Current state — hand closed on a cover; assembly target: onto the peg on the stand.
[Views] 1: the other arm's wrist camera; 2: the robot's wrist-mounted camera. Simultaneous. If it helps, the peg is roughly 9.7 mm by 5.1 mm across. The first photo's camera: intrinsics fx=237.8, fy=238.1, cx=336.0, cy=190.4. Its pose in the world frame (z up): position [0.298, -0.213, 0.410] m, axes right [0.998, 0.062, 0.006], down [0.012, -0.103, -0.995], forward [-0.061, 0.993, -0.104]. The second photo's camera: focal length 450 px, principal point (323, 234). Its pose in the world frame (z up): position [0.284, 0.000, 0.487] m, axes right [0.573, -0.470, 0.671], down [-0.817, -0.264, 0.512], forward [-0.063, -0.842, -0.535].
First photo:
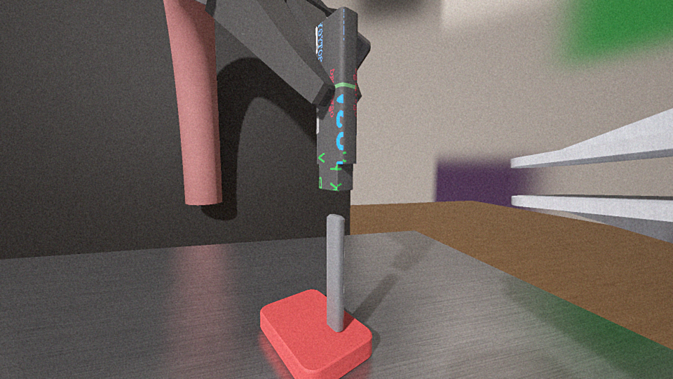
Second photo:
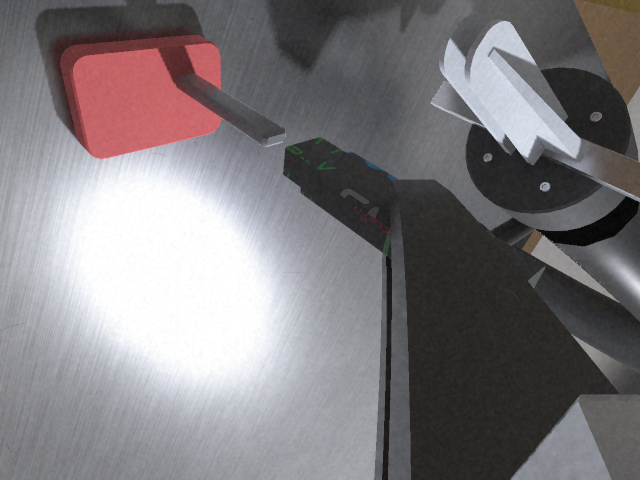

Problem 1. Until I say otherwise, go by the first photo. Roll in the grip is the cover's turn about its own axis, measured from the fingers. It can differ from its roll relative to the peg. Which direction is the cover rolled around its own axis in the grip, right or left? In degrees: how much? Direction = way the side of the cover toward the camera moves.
Left, 9.3 deg

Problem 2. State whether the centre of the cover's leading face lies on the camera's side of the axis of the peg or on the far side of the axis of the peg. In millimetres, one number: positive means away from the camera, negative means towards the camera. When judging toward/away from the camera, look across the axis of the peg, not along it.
0.0
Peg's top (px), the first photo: (335, 215)
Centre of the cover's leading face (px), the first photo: (335, 189)
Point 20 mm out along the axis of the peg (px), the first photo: (335, 172)
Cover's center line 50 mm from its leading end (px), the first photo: (335, 75)
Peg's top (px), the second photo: (276, 139)
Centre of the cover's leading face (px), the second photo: (301, 155)
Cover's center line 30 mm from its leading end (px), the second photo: (375, 203)
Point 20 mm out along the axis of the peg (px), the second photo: (319, 166)
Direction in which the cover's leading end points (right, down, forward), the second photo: [-0.67, -0.52, 0.53]
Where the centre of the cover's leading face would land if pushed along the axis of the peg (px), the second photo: (276, 139)
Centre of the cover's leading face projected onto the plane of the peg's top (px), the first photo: (335, 215)

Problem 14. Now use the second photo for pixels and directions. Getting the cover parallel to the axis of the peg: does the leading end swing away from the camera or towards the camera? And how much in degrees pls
Away, 0.2 deg

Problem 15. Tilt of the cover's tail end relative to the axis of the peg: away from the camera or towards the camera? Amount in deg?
Away, 0.2 deg
